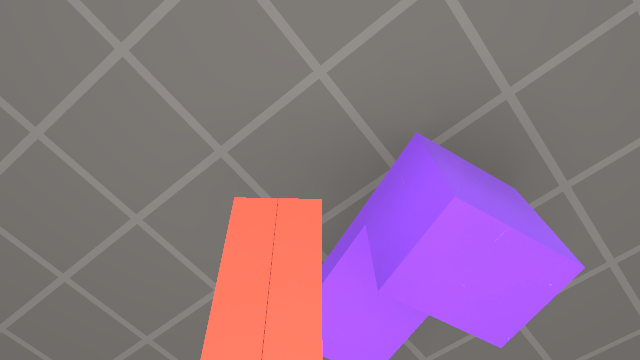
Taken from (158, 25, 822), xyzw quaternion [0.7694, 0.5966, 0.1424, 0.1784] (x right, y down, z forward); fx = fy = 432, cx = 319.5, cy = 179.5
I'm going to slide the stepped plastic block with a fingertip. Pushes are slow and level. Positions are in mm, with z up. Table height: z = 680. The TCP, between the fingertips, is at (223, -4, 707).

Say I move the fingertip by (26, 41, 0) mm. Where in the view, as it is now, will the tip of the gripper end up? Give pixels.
(423, 255)

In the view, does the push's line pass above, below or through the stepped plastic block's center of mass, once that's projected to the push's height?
Above it

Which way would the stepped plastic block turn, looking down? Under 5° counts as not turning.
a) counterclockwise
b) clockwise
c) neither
b
